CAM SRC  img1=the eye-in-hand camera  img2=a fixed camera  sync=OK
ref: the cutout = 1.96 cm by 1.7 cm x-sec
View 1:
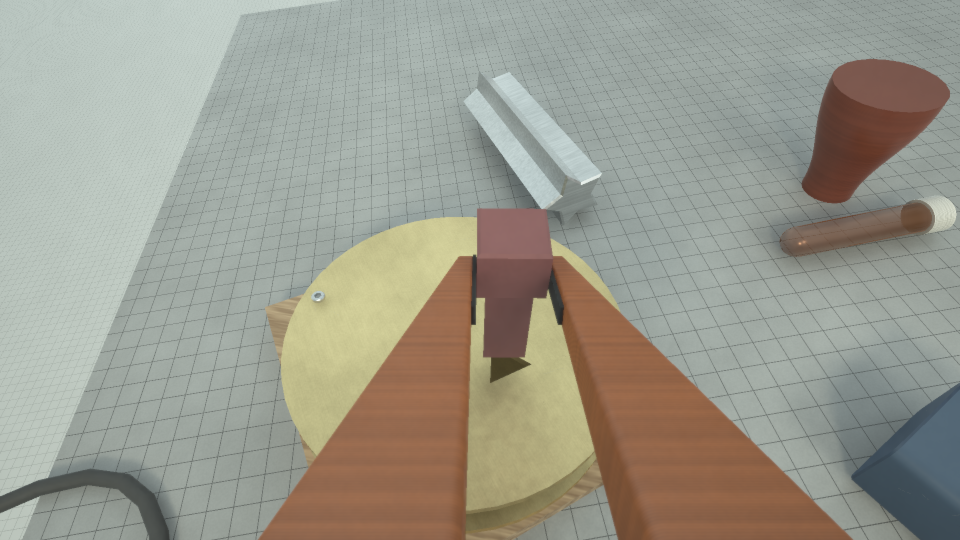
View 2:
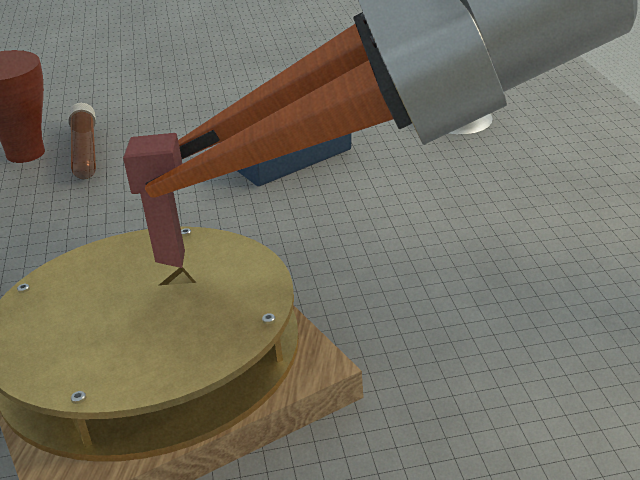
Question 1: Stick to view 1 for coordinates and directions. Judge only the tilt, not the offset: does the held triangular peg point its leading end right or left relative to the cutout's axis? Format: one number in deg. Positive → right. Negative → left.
0
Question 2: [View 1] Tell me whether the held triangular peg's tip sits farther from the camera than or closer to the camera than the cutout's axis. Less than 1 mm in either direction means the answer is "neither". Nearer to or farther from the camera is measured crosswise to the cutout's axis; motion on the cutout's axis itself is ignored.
neither
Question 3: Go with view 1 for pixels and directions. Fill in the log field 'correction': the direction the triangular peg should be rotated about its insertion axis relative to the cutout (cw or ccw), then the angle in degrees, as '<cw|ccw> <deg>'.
ccw 27
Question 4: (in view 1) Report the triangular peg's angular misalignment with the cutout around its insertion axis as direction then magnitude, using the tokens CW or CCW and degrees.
CW 27
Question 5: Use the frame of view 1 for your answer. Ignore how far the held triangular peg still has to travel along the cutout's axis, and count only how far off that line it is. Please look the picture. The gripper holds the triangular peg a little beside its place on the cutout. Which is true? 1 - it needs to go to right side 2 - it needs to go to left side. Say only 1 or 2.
1
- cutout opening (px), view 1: [504, 362]
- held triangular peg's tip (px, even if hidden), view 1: [503, 348]
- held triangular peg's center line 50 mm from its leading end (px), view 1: [510, 261]
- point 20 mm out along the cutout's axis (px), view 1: [507, 335]
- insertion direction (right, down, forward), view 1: [-0.01, 0.68, 0.74]
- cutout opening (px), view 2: [178, 277]
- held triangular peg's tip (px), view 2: [174, 261]
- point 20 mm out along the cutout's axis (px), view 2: [171, 244]
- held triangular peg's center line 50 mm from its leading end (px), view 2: [155, 170]
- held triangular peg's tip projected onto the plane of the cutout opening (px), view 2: [178, 278]
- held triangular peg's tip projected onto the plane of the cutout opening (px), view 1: [502, 362]
